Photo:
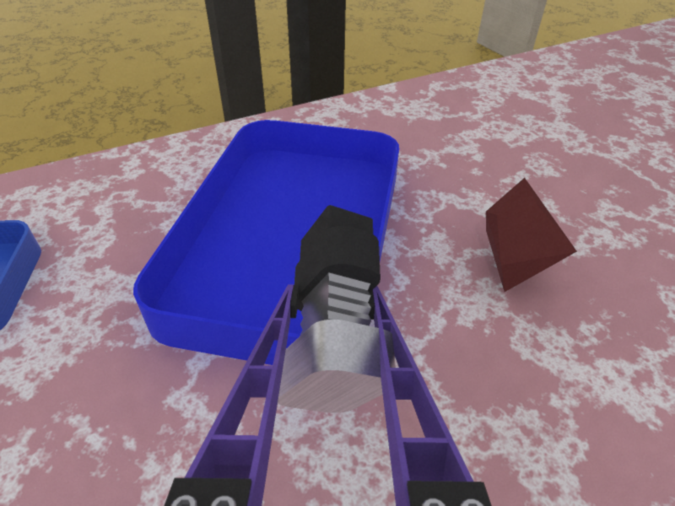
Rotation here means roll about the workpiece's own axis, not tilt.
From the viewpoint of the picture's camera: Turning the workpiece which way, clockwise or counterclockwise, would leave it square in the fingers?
Counterclockwise
